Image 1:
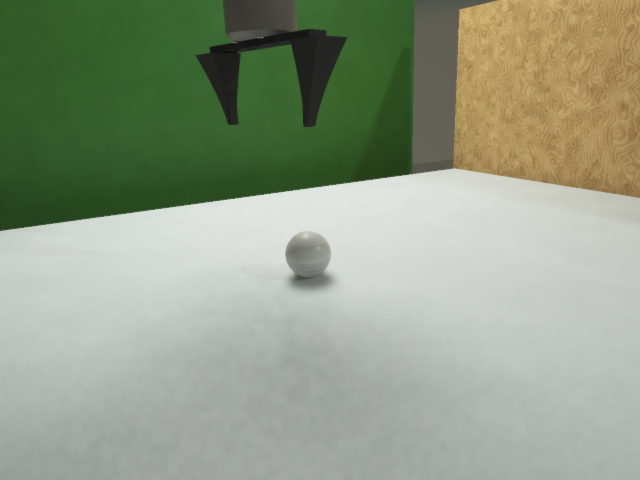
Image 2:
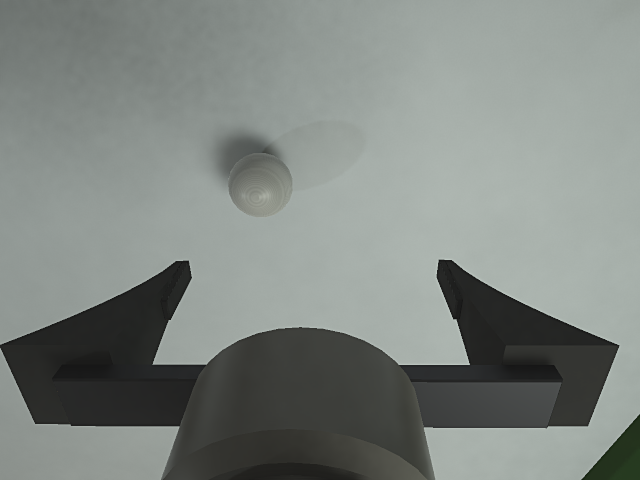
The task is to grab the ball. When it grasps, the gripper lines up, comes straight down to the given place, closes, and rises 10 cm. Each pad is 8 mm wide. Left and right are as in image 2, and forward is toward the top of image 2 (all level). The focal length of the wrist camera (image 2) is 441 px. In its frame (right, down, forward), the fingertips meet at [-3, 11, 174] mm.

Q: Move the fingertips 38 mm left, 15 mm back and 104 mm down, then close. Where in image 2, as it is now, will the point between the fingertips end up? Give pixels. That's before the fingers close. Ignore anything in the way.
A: [257, 200]

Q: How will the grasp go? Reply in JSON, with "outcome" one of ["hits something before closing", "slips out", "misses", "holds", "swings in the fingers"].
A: {"outcome": "holds"}

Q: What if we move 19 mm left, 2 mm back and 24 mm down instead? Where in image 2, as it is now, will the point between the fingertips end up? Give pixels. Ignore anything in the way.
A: [272, 243]

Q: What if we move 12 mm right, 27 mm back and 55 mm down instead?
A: [338, 258]

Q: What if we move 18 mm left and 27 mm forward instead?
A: [263, 203]
